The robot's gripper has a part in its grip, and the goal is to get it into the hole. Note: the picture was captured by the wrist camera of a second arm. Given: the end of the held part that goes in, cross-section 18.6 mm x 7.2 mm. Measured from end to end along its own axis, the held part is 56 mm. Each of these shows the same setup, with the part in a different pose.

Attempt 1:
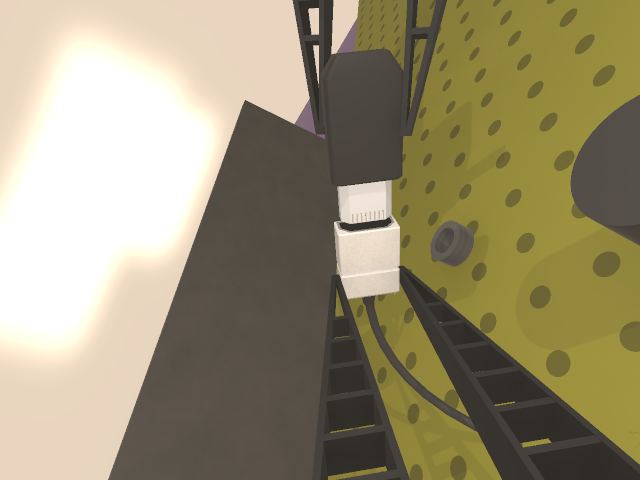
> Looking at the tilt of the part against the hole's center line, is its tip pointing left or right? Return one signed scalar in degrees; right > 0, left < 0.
0
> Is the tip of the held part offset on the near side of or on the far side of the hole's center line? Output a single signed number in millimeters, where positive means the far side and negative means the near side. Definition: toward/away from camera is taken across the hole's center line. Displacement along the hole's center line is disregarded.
-0.2
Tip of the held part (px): [366, 217]
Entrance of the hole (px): [366, 224]

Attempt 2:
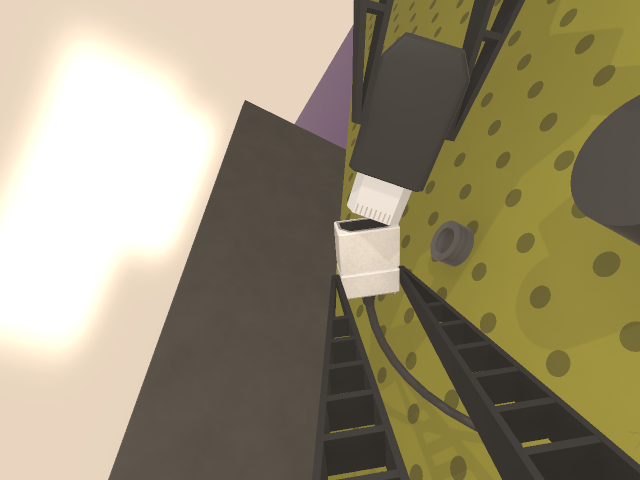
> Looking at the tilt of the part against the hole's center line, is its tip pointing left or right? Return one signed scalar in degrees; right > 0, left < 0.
-18
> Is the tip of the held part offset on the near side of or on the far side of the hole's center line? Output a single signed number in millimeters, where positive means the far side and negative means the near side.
-8.2
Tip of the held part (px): [372, 214]
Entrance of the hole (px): [366, 224]
